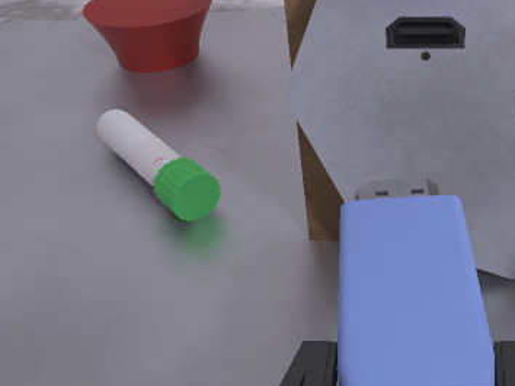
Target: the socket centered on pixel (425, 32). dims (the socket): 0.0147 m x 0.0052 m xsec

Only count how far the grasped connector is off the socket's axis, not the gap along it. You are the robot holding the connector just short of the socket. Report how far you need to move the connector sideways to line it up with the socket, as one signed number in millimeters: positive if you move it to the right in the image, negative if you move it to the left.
+3.5 mm
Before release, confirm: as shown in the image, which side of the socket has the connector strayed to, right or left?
Left
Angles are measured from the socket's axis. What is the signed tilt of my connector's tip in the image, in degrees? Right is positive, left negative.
-6°
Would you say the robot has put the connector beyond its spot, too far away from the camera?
Yes
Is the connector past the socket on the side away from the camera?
Yes
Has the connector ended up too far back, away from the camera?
Yes
